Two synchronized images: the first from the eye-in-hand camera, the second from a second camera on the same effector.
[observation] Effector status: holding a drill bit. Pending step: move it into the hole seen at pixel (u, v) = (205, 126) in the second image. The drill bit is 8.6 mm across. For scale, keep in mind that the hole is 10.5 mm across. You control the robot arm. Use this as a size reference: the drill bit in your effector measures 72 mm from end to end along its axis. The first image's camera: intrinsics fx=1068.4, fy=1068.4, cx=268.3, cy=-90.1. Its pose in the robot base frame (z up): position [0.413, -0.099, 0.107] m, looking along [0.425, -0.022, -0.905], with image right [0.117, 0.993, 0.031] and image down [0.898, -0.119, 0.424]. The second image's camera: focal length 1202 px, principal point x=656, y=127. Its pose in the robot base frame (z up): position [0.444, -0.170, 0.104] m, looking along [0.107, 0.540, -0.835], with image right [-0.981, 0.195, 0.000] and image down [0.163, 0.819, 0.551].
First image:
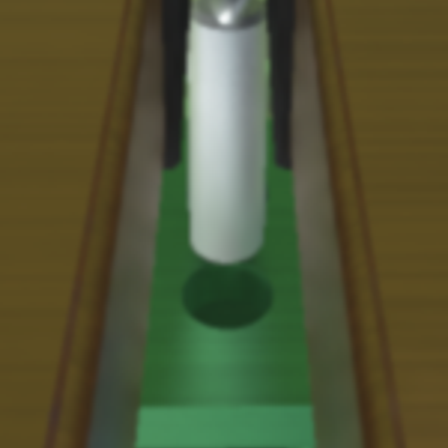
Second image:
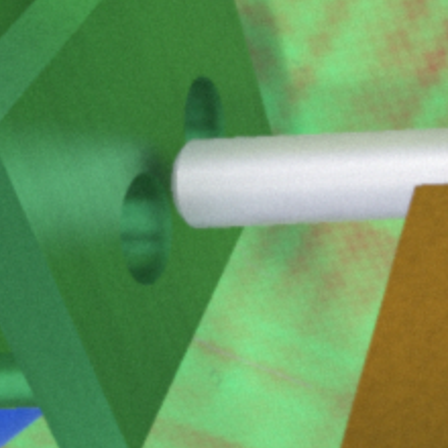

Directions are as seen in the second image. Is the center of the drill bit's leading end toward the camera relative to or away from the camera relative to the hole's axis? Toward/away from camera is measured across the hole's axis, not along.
Toward
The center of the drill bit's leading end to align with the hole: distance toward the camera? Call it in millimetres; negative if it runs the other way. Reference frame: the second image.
-8.9
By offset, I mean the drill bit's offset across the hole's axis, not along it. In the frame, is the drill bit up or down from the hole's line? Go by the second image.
It's down from the line in the frame.
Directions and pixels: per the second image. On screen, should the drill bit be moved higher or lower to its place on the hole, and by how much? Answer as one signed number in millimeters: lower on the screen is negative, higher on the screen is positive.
+5.8 mm
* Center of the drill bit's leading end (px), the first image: x=227, y=241
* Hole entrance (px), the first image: x=228, y=192
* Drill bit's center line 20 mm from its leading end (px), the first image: x=227, y=101
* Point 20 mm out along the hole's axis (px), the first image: x=229, y=61
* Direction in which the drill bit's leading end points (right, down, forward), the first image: [-0.02, 0.91, 0.42]
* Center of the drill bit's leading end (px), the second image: x=187, y=184
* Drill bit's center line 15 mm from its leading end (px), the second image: x=339, y=177
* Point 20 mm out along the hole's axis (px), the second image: x=394, y=116
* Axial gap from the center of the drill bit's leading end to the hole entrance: 1.6 mm
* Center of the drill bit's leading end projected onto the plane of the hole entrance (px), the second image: x=171, y=185
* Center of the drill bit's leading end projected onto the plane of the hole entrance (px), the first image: x=226, y=252
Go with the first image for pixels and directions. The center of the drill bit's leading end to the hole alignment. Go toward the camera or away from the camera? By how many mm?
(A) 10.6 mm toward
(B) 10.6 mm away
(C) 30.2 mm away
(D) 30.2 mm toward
B
